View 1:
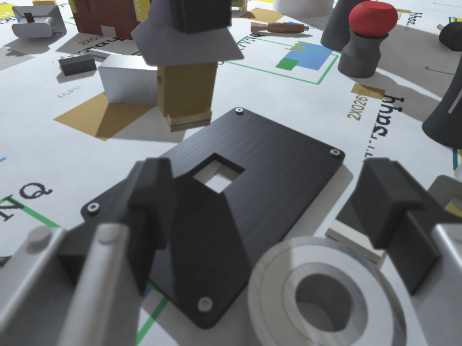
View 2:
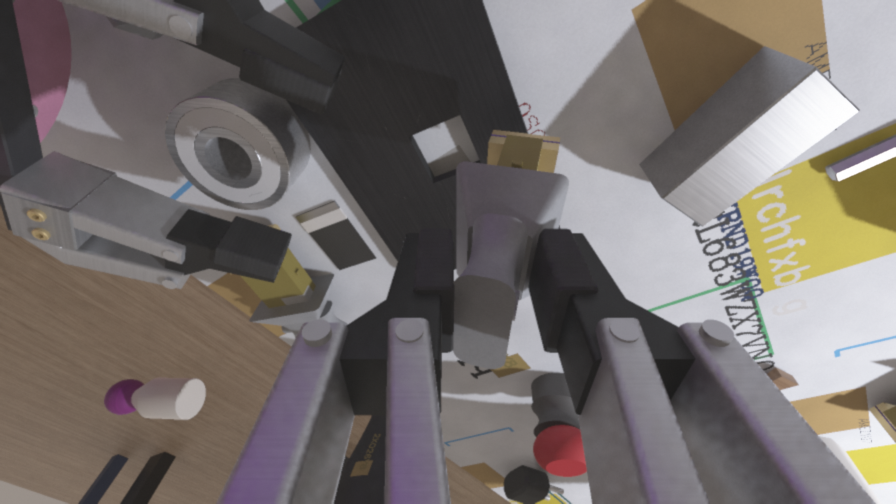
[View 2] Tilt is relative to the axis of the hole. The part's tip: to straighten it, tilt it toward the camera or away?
Away, by 5.2°.

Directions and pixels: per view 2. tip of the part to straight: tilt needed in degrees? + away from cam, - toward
+5.2°

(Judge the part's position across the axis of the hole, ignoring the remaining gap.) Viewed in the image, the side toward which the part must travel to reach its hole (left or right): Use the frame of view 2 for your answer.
Left

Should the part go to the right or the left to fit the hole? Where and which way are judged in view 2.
It should go to the left.

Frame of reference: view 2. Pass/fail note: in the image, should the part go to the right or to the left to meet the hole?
To the left

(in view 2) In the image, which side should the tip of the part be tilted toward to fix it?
Left

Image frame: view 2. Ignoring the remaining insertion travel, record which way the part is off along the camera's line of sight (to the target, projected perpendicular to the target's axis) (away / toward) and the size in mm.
Toward, 5 mm

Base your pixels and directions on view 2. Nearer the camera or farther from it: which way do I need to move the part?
Farther from it.

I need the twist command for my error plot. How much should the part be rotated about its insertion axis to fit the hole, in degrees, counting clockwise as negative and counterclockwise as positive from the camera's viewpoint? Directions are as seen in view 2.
24.9°

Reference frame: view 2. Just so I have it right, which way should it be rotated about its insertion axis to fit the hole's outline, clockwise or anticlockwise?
Anticlockwise
